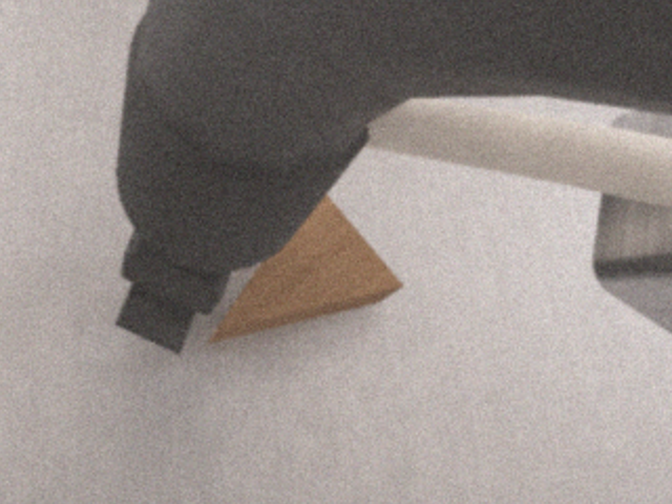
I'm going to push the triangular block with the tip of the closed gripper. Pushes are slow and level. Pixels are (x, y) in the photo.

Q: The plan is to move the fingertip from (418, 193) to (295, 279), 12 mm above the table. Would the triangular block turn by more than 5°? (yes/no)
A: no
